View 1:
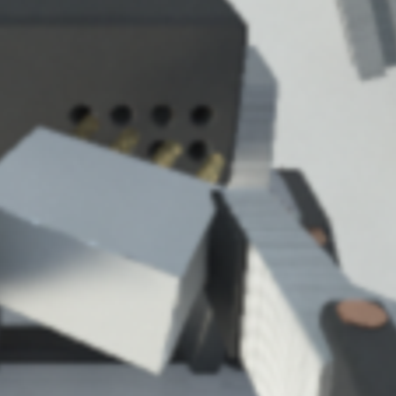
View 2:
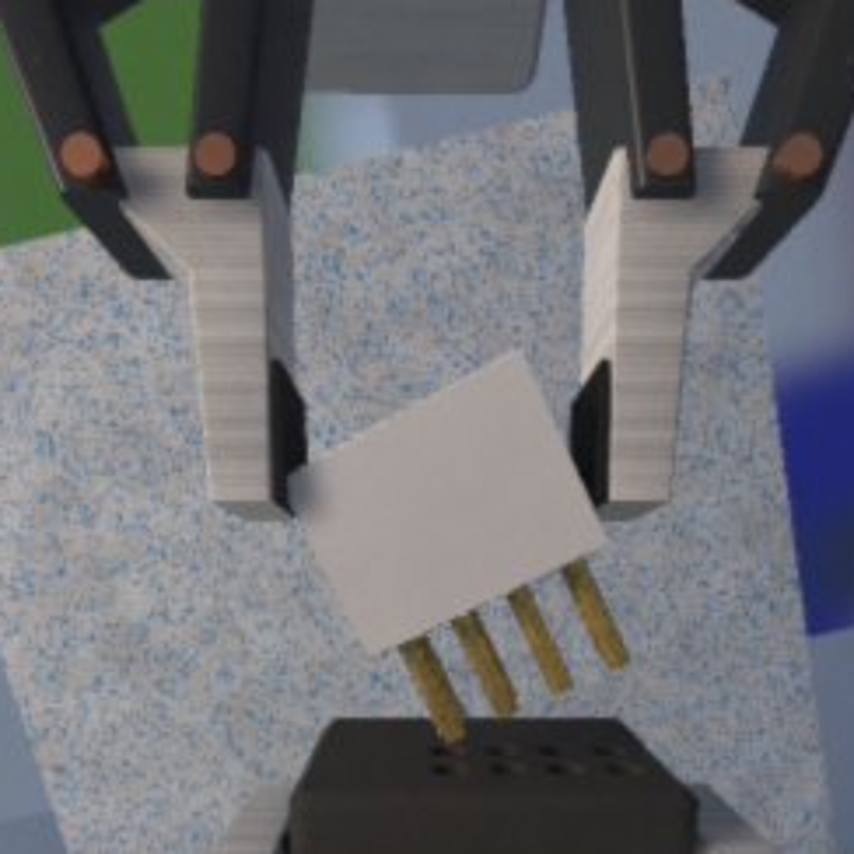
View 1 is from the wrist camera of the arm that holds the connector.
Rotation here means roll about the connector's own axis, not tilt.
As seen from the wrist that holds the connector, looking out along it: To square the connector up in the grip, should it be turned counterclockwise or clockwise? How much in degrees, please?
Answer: counterclockwise, 6 degrees
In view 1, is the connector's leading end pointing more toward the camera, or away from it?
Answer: away
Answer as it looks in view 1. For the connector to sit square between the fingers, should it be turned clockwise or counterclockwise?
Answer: counterclockwise
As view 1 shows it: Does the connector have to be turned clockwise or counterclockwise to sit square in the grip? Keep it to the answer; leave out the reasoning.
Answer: counterclockwise
